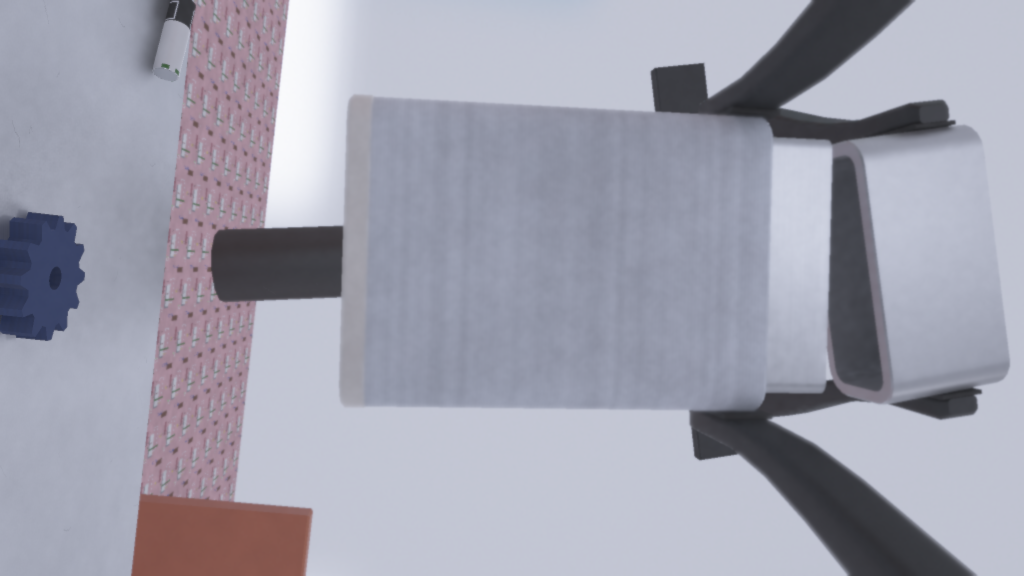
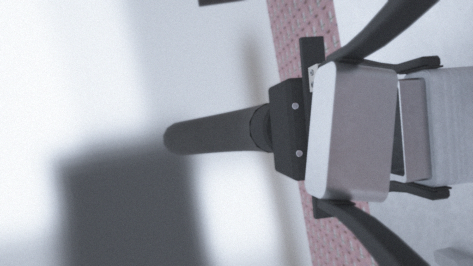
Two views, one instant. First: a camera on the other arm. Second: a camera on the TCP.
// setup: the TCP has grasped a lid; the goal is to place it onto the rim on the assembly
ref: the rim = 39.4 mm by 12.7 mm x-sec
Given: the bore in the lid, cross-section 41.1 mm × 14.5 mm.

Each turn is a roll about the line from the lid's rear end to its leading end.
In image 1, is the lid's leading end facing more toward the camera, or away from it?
toward

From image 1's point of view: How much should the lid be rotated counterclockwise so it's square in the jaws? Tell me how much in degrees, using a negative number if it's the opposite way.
0

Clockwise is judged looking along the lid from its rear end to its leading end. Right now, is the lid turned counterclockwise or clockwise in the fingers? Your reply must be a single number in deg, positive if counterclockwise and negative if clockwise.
0
